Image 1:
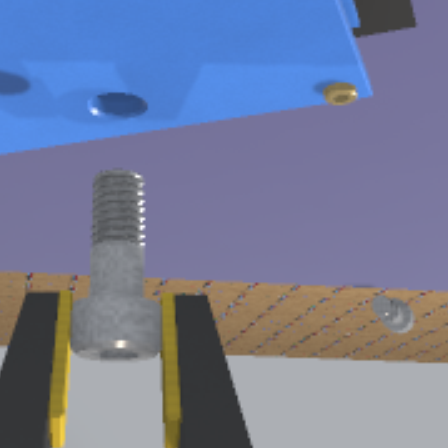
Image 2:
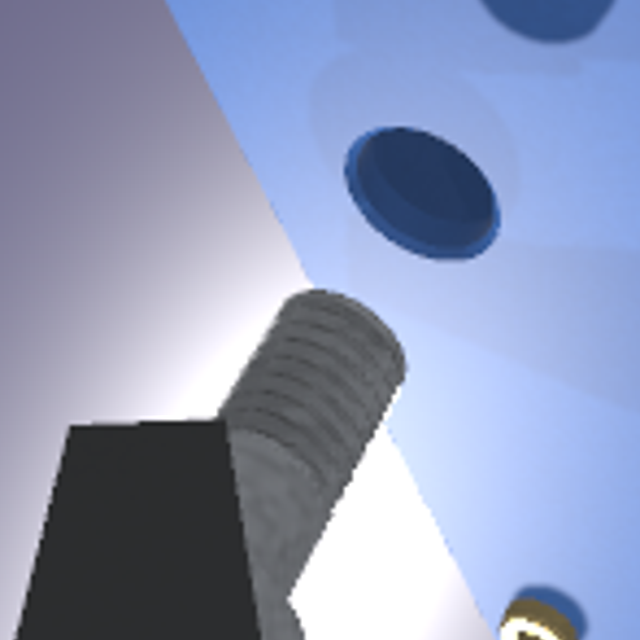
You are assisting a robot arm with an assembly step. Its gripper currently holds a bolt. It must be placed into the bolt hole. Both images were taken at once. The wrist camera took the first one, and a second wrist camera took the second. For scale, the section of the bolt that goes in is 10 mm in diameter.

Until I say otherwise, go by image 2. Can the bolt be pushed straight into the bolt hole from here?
Yes. It's lined up and straight, so guide it straight in.
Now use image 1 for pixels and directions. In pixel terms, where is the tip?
[118, 178]
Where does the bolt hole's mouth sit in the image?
[117, 106]
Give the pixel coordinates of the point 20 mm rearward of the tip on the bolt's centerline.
[116, 287]
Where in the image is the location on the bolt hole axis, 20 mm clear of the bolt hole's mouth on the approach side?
[115, 203]
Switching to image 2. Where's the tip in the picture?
[343, 342]
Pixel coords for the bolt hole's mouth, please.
[421, 194]
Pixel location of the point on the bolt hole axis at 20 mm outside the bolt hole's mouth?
[310, 387]
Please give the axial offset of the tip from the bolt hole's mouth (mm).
15.1
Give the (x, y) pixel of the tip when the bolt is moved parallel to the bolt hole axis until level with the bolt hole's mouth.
[424, 199]
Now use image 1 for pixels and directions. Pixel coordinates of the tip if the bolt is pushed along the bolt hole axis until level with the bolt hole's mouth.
[119, 105]
